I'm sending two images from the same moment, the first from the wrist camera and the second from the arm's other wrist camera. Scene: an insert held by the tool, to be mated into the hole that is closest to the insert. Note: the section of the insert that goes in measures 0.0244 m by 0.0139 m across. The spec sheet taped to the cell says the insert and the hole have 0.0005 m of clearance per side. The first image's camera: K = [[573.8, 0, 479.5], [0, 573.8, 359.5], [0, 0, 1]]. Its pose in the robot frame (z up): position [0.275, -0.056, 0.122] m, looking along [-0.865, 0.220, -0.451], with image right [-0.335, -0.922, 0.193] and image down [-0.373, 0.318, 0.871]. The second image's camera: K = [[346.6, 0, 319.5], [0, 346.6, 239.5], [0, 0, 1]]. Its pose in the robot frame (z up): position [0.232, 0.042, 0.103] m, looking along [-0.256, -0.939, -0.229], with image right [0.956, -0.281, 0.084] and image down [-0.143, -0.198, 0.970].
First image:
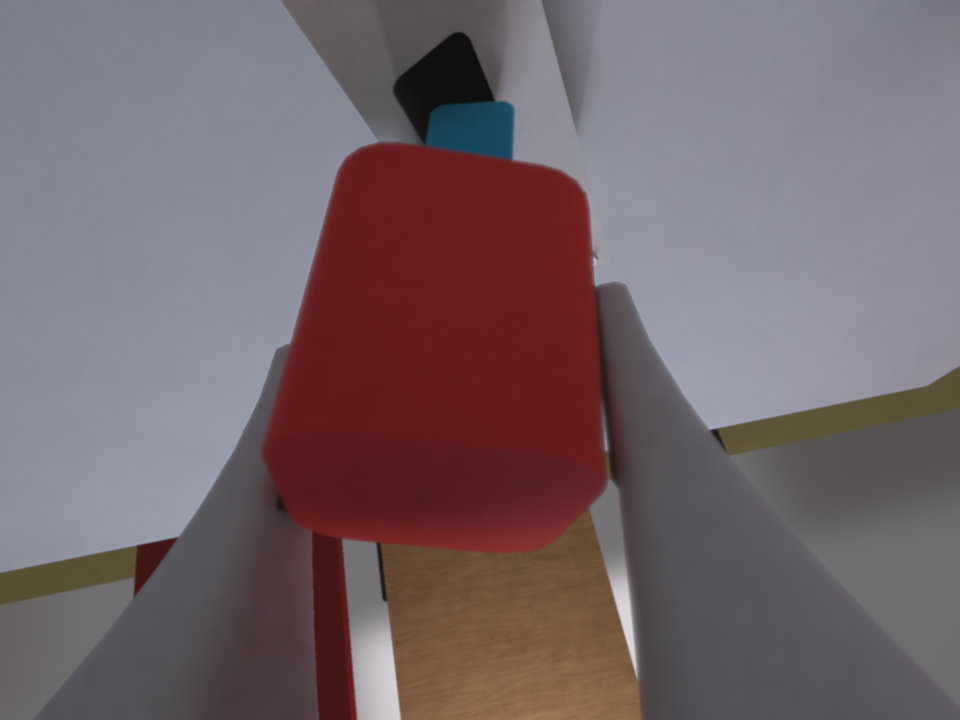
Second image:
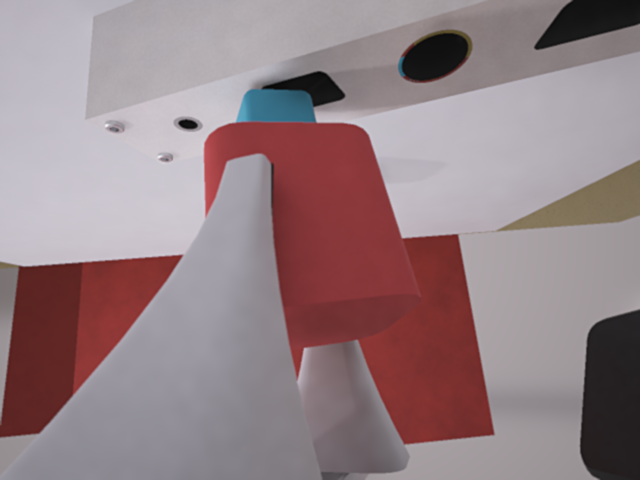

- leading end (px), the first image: (466,153)
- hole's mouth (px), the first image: (452,110)
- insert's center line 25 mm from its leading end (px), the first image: (455,256)
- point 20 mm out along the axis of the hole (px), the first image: (473,195)
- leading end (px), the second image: (276,109)
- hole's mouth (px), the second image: (299,94)
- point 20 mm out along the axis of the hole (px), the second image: (304,157)
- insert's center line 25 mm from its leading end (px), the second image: (287,176)
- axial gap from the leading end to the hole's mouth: 3.3 mm
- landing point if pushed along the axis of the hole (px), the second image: (275,99)
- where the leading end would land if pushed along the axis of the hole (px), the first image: (462,140)

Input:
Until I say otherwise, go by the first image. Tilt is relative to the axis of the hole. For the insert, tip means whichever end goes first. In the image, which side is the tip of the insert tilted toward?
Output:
Right

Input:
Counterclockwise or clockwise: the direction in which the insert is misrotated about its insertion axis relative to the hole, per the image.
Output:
clockwise

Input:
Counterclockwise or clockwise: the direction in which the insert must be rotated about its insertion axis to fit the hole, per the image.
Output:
counterclockwise

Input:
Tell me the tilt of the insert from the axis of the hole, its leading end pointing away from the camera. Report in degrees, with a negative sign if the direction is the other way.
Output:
6.9

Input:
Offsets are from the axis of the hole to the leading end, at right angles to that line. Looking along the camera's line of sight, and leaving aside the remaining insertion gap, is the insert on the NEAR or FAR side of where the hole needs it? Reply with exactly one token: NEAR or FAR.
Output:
FAR

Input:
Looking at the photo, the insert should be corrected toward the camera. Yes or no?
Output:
Yes

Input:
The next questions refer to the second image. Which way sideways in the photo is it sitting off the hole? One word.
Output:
left

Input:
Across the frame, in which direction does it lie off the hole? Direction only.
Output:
left
